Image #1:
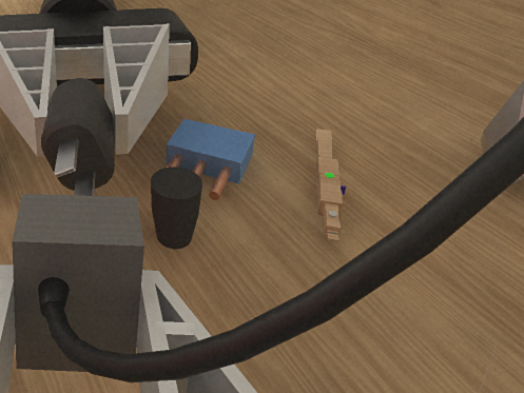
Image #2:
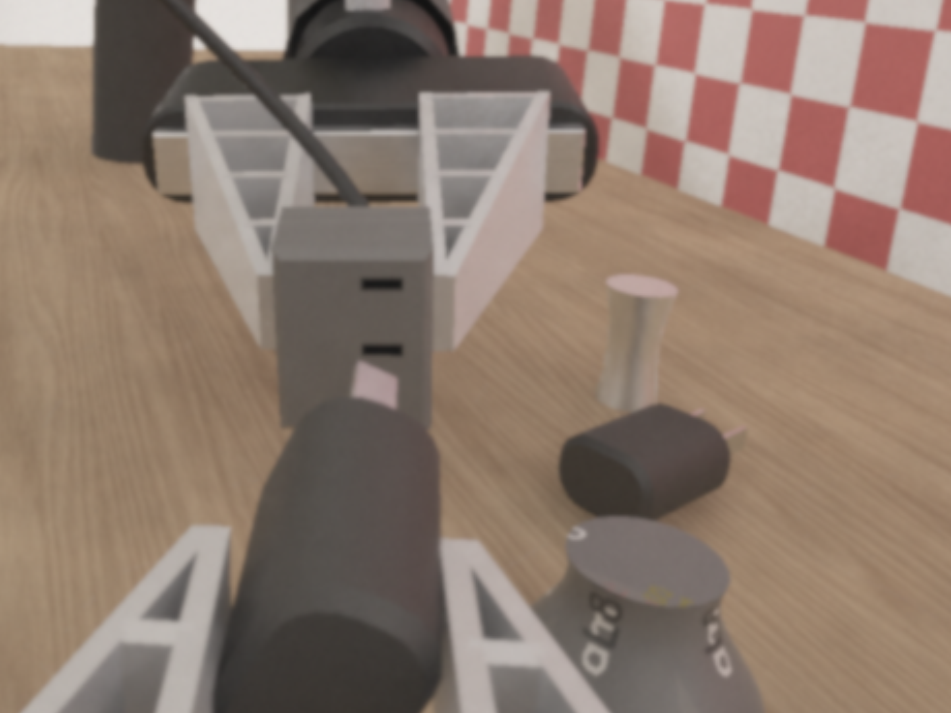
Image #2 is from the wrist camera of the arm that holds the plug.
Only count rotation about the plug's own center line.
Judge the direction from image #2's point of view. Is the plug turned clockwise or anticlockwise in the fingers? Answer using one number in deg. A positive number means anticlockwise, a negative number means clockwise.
-22.9
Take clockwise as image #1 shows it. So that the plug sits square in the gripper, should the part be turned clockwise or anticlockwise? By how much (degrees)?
clockwise, 22.9 deg
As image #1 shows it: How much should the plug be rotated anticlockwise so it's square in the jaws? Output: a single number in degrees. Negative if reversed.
-22.9
